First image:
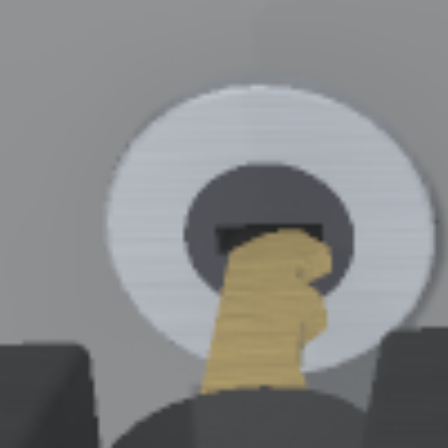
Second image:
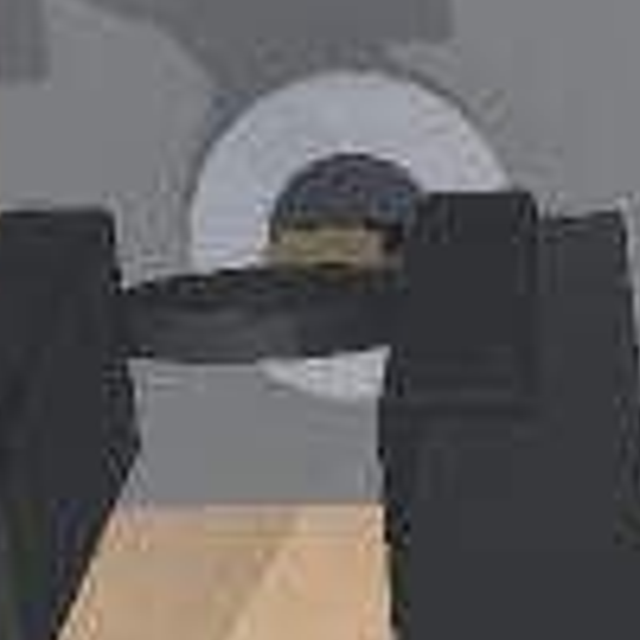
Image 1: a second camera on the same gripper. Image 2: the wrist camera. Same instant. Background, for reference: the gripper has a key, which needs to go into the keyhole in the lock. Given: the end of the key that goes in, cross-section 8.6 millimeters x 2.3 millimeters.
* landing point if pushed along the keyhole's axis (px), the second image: (335, 239)
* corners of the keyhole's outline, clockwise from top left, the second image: (299, 222), (406, 221), (406, 253), (300, 255)
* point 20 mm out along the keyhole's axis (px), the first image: (245, 362)
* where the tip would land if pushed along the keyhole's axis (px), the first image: (287, 237)
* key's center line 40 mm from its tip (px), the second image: (259, 324)
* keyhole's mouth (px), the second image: (353, 238)
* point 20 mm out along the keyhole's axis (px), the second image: (324, 275)
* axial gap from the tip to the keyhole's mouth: 1.1 mm
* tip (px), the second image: (333, 241)

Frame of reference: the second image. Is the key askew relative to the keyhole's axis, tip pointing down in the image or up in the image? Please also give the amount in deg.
down, 1°
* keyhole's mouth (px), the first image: (269, 238)
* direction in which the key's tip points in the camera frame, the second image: [0.00, -0.10, 0.99]
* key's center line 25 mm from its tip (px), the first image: (259, 407)
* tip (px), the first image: (286, 243)
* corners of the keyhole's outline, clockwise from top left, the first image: (215, 225), (321, 223), (323, 252), (218, 254)
